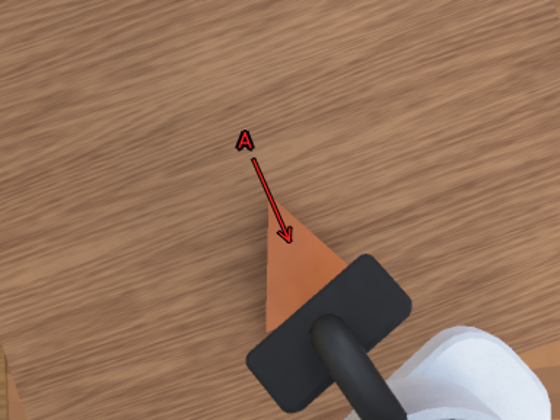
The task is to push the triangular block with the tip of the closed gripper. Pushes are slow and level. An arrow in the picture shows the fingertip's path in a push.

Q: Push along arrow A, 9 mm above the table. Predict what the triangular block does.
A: It slides along with almost no turn.
